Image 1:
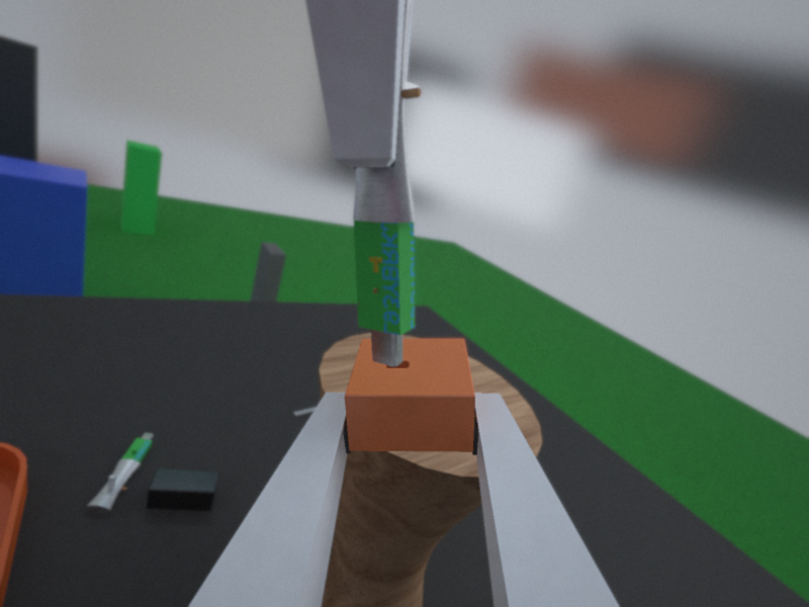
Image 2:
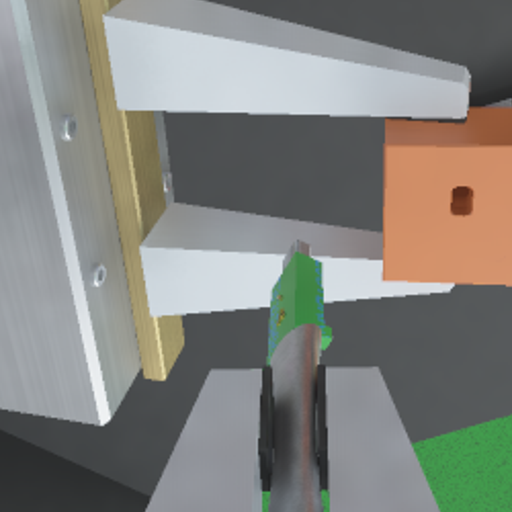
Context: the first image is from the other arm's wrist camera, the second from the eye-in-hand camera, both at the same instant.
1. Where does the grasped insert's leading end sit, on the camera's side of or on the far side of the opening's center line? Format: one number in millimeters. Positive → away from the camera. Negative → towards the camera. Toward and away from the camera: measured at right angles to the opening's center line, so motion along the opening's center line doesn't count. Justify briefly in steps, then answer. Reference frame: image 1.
Image 1: tip at [387, 361], opening at [397, 364]
Image 2: tip at [296, 253], opening at [461, 201]
Let g be the gap along the axis, d the offset away from image 1's camera, and s the offset to the right in image 1
s ≈ -2.1 mm
In image 1 it looks 0.6 mm out along the axis: 0.86 g + 0.51 d + 0.01 s = 0.6
In image 2 it looks -28.0 mm across the axis (right is positive): 1.0 d - 0.07 s = -28.0
Solving: g = 17.4 mm, d = -28.1 mm
=> -28.1
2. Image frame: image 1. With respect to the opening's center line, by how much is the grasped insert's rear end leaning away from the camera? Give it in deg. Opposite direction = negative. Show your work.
If it were straight, the grasped insert would be seen about 60° from end-on
It's seen about 65° from end-on
Its rear end leans 65 - 60 = 5° away from the camera, so its tip points towards the camera
=> +5
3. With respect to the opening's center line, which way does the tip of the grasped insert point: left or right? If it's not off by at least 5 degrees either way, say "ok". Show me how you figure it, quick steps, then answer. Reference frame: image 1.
Tip at [387, 361]
30 mm back along its center line: [382, 190]
If it were straight, that would be at [379, 191]
The difference has a component of 2.8 px right
At about 6.34 px/mm, that's 2.8 / 6.34 = 0.4 mm
Its rear end leans asin(0.4 / 30) = 1° that way, so its tip points left
=> ok
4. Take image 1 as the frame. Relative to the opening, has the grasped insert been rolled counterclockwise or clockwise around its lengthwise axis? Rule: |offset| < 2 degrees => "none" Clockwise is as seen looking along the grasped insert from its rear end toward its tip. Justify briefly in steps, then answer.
Across its tip, its midline runs from [375, 357] to [400, 364]
Matched to the opening, that would run from [372, 360] to [402, 361]
So it's rolled about 30° clockwise
=> Clockwise
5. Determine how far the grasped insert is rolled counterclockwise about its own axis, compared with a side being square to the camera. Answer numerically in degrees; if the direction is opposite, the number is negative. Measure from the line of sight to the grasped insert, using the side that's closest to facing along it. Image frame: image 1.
-35
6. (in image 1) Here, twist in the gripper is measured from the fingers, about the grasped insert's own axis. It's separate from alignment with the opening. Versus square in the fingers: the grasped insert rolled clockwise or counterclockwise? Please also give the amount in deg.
30 degrees clockwise
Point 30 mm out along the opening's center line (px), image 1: [393, 251]
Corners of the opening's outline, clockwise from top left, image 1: [386, 360], [409, 360], [408, 367], [385, 367]
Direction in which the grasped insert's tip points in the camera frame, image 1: [0.02, 0.96, 0.29]
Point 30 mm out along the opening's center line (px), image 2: [474, 302]
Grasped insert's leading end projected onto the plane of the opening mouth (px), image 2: [306, 201]
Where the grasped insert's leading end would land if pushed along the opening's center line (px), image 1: [391, 437]
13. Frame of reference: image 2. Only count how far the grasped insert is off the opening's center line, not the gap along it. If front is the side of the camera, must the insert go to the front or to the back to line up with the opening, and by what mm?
To the front, 0.9 mm.
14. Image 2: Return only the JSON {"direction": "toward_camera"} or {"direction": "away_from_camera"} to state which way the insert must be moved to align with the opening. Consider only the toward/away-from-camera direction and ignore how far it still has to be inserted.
{"direction": "toward_camera"}
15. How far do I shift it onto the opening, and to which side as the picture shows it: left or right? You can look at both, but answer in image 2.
28.3 mm to the right
